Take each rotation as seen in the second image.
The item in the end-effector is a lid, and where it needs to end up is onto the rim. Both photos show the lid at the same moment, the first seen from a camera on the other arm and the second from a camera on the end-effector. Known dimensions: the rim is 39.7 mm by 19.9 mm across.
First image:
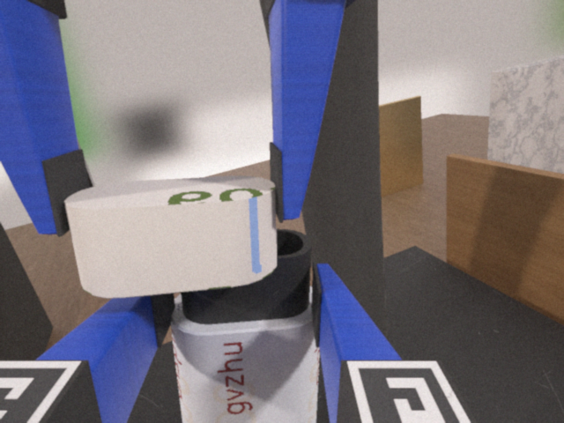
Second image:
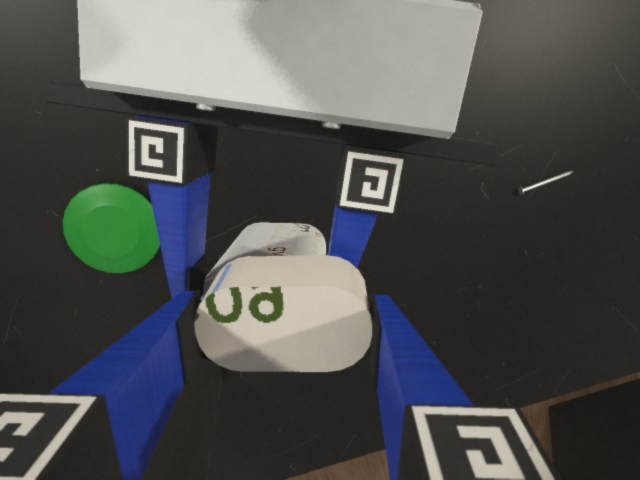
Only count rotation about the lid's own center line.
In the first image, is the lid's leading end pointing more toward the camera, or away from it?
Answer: away
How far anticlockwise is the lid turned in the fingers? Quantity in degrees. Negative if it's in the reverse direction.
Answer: 2
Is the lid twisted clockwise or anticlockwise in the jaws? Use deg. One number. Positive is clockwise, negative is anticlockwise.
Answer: -2
